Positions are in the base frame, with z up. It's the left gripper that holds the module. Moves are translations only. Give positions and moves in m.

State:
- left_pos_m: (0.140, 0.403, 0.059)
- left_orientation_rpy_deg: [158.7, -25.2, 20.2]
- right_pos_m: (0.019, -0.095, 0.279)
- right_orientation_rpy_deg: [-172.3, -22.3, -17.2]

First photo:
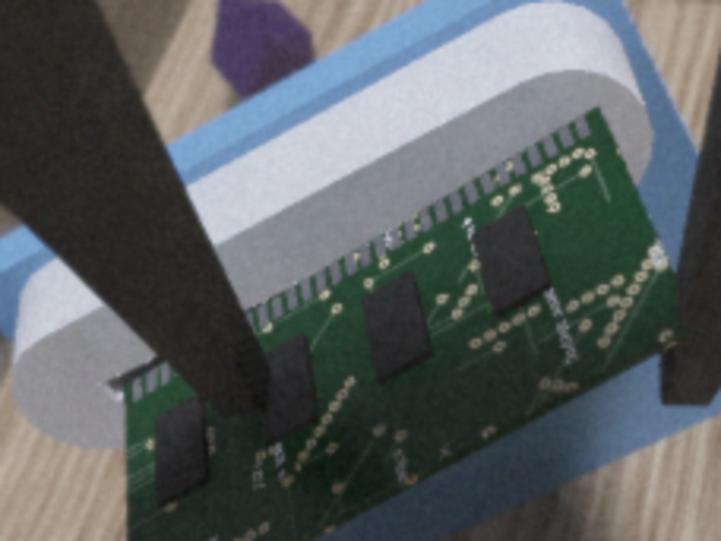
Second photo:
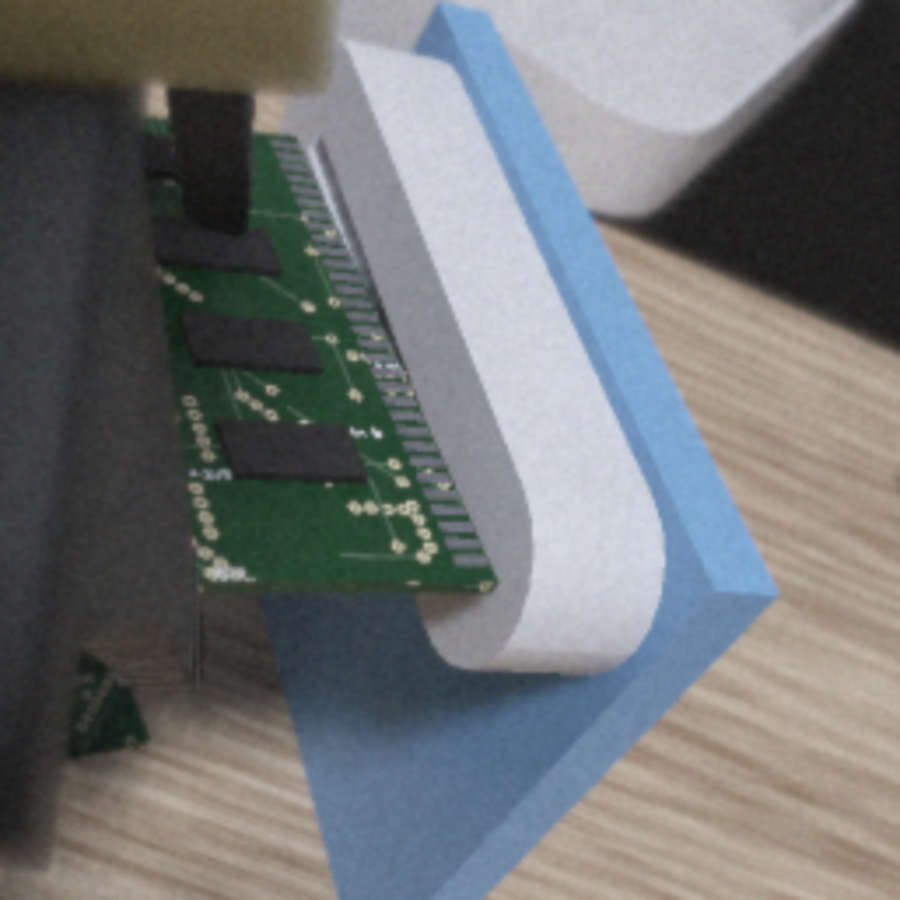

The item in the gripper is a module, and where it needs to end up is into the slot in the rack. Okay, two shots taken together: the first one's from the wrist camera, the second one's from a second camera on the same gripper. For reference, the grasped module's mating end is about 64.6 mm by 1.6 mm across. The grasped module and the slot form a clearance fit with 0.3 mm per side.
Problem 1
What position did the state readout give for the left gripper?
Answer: (0.140, 0.403, 0.059)
